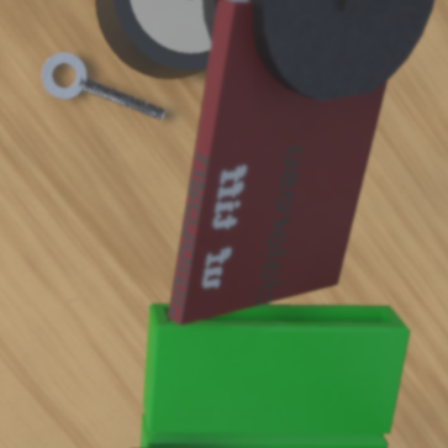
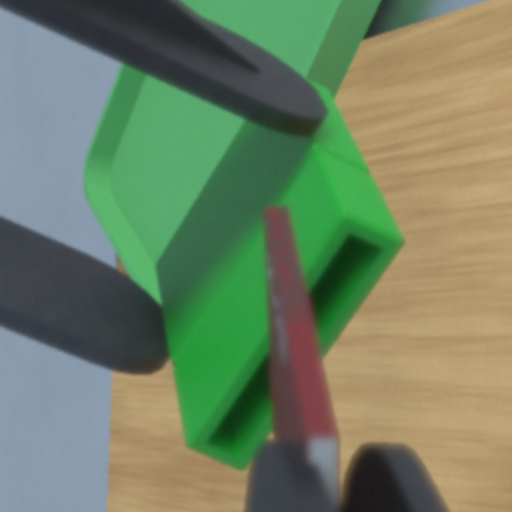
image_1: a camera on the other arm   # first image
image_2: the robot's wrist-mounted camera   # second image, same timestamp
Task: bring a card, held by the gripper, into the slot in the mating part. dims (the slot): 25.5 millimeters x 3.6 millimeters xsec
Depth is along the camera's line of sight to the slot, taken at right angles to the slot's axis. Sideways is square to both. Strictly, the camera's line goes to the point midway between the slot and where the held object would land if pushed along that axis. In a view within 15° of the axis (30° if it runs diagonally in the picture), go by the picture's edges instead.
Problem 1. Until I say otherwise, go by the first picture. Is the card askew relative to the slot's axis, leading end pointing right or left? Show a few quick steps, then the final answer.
Leading end at x=257, y=301
20 mm back along its center line: x=293, y=122
If it were straight, that would be at x=278, y=120
The difference has a component of 15.3 px right
At about 10.35 px/mm, that's 15.3 / 10.35 = 1.5 mm
Its back end leans asin(1.5 / 20) = 4° that way, so its leading end points left
Answer: Left
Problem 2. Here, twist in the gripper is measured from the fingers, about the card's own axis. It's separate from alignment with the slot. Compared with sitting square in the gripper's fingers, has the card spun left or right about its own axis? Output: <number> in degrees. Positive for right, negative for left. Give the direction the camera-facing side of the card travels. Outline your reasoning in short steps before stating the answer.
Across its leading end, its midline runs from x=250, y=297 to x=264, y=305
Square in the fingers, that would run from x=251, y=297 to x=262, y=305
So it's rolled about 9° right
Answer: 9
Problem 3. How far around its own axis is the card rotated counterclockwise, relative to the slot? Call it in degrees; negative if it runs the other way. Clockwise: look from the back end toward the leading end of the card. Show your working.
Across its leading end, its midline runs from x=250, y=297 to x=264, y=305
Matched to the slot, that would run from x=254, y=297 to x=259, y=305
So it's rolled about 33° counterclockwise
Answer: 33
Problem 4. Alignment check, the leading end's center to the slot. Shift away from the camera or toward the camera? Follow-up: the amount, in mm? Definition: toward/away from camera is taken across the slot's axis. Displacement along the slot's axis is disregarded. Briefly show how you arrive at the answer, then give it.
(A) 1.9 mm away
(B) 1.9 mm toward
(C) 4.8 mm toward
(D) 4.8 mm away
The first picture: leading end at x=257, y=301, slot at x=276, y=314
The second picture: leading end at x=279, y=322, slot at x=291, y=349
Let g be the gap along the axis, d the offset away from the first picture's camera, and s the offset to the right in the first picture
s ≈ -2.3 mm
In the first picture it looks 1.1 mm out along the axis: 0.91 g + 0.42 d = 1.1
In the second picture it looks -2.6 mm out along the axis: 0.54 g + 0.74 d + 0.4 s = -2.6
Solving: g = 3.4 mm, d = -4.8 mm
Answer: D
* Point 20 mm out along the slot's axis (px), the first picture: x=298, y=144
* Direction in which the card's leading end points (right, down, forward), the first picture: [-0.08, 0.90, 0.42]
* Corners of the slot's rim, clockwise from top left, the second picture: x=349, y=232, x=383, y=248, x=238, y=457, x=205, y=442
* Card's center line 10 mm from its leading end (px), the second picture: x=291, y=388
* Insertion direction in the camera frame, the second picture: [0.07, -0.43, 0.90]
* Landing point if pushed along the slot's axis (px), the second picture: x=273, y=302
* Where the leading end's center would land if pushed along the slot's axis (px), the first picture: x=253, y=330
